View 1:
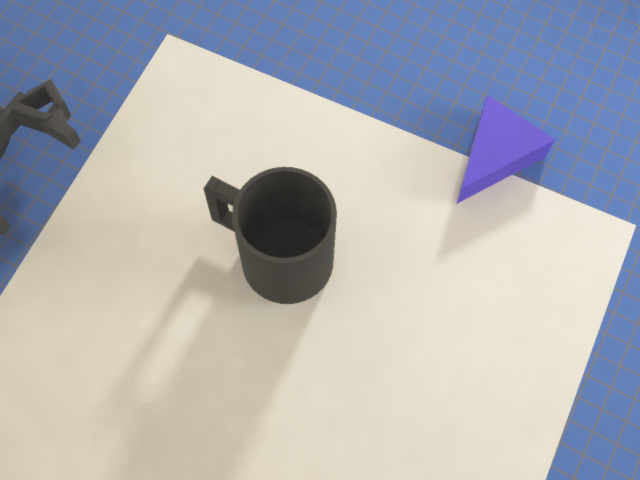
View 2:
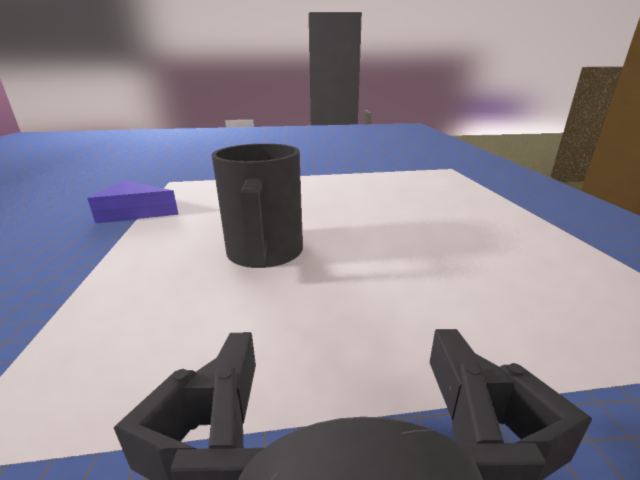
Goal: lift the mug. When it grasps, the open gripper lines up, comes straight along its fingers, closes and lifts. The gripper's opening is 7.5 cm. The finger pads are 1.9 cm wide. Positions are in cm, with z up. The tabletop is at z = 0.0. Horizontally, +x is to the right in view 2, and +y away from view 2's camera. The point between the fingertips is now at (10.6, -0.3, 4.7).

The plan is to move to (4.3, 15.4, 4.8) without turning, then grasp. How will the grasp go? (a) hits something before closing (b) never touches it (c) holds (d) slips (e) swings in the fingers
c

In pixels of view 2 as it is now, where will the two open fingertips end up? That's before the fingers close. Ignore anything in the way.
(210, 211) and (301, 209)

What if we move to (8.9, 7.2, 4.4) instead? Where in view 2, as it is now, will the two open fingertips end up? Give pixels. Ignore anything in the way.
(247, 265) and (369, 264)

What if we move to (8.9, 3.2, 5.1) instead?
(233, 293) and (381, 291)

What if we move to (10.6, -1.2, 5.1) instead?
(248, 360) and (440, 356)

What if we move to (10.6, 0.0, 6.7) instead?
(250, 306) and (436, 303)
